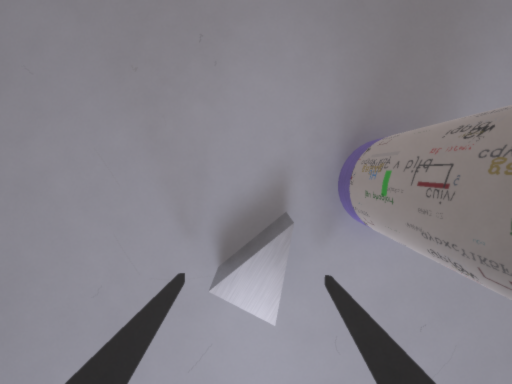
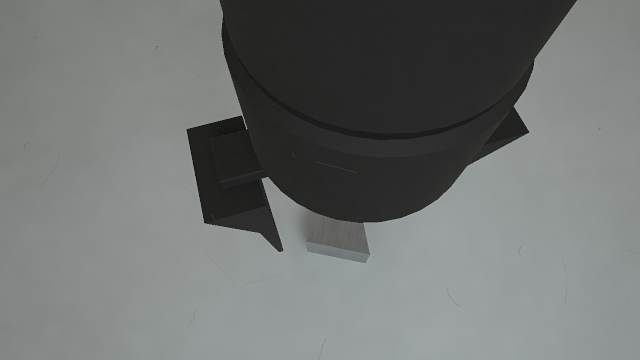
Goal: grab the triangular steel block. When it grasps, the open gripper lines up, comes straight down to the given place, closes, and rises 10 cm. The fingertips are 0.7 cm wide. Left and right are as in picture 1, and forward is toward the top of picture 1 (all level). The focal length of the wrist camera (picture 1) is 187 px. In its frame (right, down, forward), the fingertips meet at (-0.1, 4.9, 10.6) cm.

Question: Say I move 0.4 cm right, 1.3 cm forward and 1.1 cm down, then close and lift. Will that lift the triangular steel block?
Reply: Yes.

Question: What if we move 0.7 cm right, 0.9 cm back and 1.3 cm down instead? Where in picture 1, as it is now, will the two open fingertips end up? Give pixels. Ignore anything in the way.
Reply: (204, 279) and (328, 281)

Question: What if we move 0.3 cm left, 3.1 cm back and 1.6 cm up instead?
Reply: (169, 355) and (327, 357)

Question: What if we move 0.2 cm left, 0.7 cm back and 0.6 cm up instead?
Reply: (177, 294) and (323, 297)

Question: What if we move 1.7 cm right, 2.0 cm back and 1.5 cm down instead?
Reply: (221, 293) and (341, 295)
